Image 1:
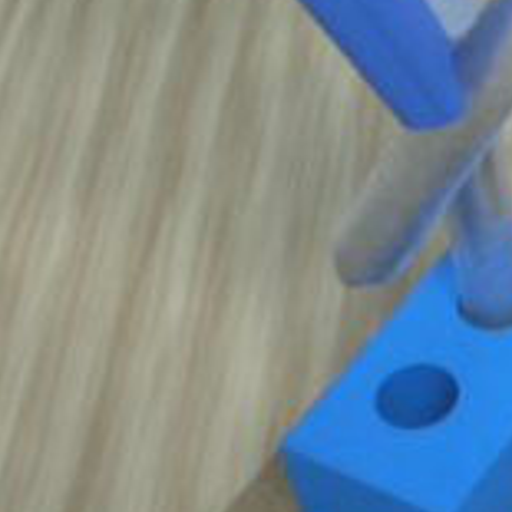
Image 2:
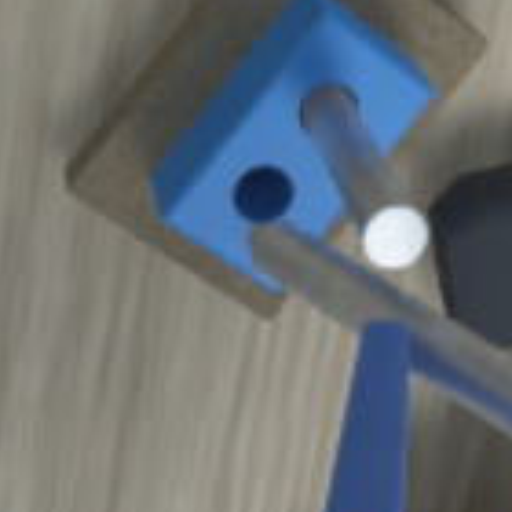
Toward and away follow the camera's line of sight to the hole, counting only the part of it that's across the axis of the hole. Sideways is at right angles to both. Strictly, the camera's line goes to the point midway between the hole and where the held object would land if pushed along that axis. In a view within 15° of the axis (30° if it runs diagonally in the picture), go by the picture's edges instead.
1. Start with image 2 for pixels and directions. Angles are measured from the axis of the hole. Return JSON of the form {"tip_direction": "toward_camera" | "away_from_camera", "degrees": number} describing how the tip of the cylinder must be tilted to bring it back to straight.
{"tip_direction": "away_from_camera", "degrees": 16}

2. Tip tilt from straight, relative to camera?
16° toward the camera.

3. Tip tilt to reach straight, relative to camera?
16° away from the camera.

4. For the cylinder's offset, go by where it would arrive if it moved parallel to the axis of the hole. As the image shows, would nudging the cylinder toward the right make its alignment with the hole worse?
No

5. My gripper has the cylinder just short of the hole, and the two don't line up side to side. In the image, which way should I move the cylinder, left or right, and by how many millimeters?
Right, 2.9 mm

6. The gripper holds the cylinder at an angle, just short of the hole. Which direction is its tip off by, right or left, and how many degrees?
Left, 27 degrees

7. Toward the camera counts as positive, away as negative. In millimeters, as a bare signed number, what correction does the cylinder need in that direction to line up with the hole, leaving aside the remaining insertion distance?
-3.3

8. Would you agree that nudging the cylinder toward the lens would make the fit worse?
Yes

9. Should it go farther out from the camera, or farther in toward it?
Farther out from the camera, 3.3 mm.
